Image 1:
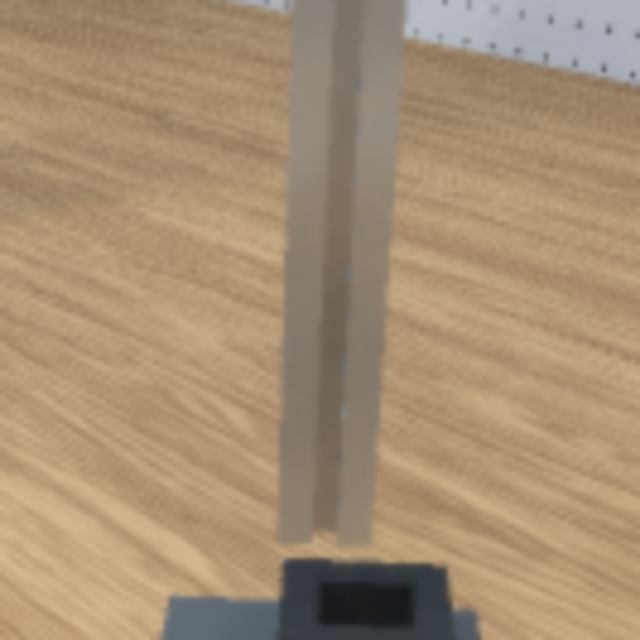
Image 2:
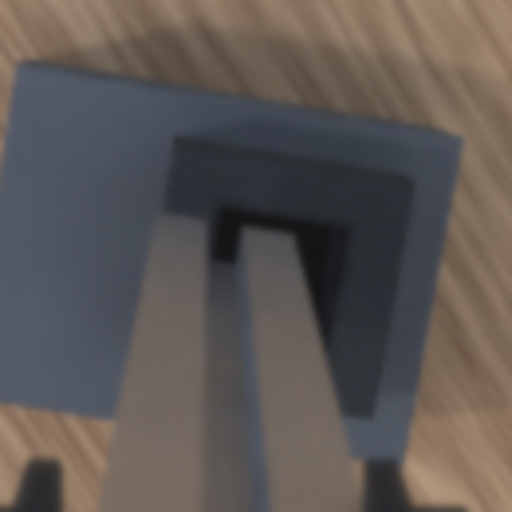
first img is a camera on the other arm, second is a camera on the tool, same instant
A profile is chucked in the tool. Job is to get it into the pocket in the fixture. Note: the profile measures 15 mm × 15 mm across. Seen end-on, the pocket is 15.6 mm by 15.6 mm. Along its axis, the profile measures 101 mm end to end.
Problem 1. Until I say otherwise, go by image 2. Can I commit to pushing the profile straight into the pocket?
No. Swing the profile's tail end 3 degrees toward the top of the picture, pivoting on its tip. Shift the profile 7.5 mm to the right and 1.2 mm toward the bottom of the picture. Then slide it straight in.
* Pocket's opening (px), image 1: (365, 599)
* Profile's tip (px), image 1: (324, 521)
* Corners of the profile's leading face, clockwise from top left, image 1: (280, 497), (369, 500), (371, 546), (277, 543)
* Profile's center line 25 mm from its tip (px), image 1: (331, 381)
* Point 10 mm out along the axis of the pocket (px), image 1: (369, 547)
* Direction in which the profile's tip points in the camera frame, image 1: [0.00, 0.85, 0.53]
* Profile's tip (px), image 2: (213, 290)
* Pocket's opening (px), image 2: (275, 282)
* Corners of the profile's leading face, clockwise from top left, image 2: (156, 212), (292, 234), (269, 367), (135, 345)
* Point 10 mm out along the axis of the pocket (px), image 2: (280, 295)
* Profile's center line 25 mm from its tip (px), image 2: (213, 344)
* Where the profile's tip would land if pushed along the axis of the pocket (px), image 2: (211, 272)
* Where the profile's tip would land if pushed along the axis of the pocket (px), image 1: (320, 597)
